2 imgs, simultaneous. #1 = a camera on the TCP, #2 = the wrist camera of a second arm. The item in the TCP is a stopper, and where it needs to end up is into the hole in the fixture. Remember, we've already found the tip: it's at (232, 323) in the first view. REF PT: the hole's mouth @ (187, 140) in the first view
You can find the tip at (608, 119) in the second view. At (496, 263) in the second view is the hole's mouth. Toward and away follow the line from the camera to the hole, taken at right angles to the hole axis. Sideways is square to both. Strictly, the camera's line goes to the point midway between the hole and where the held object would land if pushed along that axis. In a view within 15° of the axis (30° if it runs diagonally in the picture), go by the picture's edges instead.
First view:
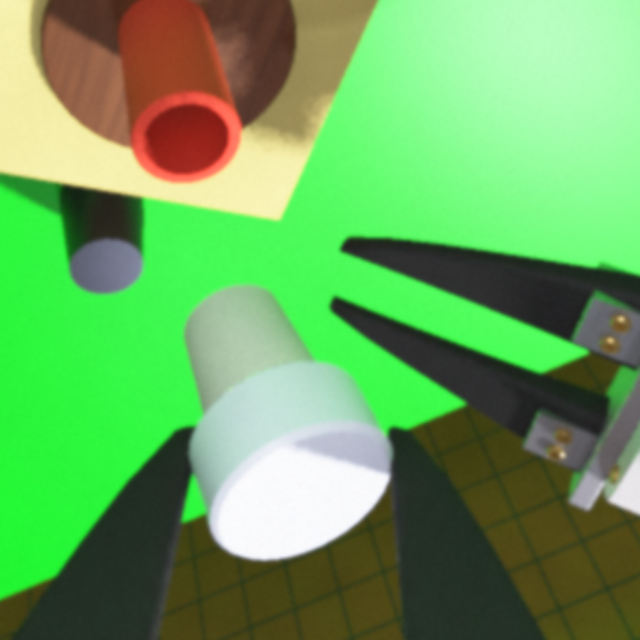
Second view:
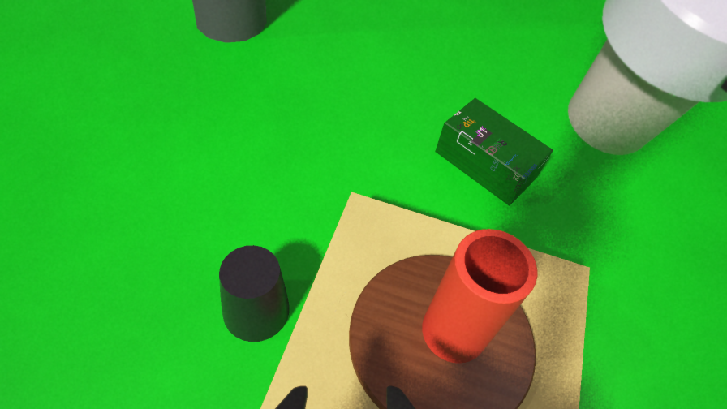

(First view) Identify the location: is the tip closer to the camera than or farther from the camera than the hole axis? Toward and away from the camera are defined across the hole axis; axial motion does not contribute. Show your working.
The first view: tip at (232, 323), hole at (187, 140)
The second view: tip at (608, 119), hole at (496, 263)
Let g be the gap along the axis, d the offset away from the first view's camera, and s the offset to the right in the first view
s ≈ 1.1 mm
In the first view it looks 34.2 mm out along the axis: 0.56 g + 0.83 d = 34.2
In the second view it looks 39.7 mm out along the axis: 0.56 g - 0.59 d - 0.58 s = 39.7
Solving: g = 67.5 mm, d = -4.3 mm
=> closer
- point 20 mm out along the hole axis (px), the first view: (197, 188)
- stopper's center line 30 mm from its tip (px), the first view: (289, 455)
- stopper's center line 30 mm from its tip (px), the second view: (701, 14)
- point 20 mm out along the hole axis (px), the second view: (517, 231)
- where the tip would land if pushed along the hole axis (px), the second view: (509, 265)
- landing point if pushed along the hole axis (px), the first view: (188, 125)
